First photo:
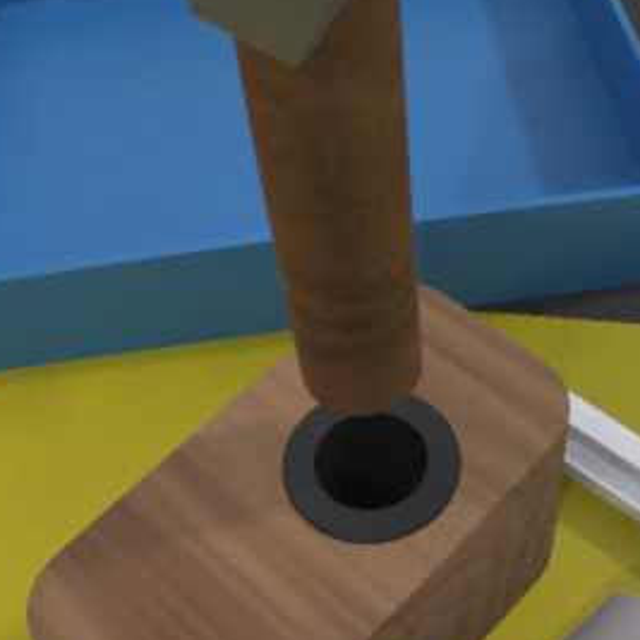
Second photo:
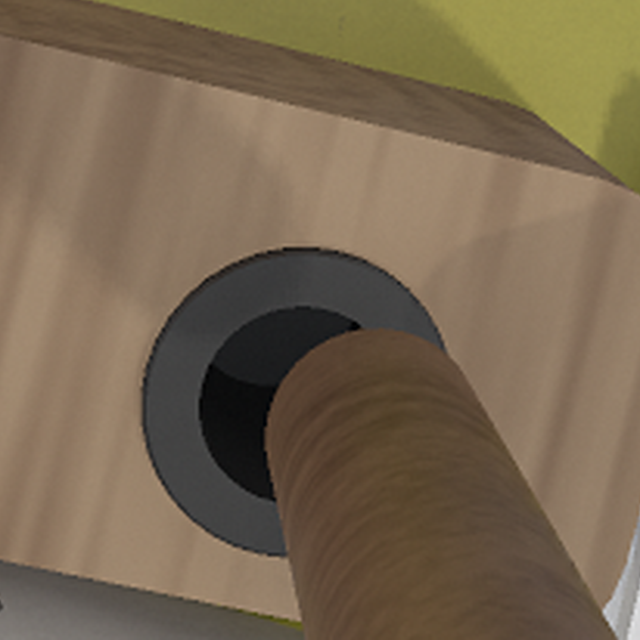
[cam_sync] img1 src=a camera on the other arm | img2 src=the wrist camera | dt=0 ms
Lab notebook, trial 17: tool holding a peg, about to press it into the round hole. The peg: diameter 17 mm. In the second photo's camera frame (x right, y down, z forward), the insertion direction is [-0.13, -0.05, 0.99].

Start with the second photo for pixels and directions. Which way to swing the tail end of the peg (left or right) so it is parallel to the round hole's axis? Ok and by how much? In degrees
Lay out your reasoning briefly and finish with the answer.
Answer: Tip at (374, 435)
30 mm back along its center line: (426, 570)
If it were straight, that would be at (426, 570)
The difference has a component of 0.0 px right
At about 15.56 px/mm, that's 0.0 / 15.56 = 0.0 mm
Its tail end leans asin(0.0 / 30) = 0° that way
=> 0°
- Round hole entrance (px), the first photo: (370, 459)
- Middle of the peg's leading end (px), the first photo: (361, 365)
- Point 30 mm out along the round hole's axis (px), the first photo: (351, 336)
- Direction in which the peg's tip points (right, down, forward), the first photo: [-0.02, 0.63, 0.78]
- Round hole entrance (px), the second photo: (299, 405)
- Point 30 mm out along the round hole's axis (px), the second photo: (332, 521)
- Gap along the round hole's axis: 17.1 mm
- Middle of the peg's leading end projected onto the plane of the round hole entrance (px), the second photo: (352, 377)
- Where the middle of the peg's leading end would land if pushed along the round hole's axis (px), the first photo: (371, 431)
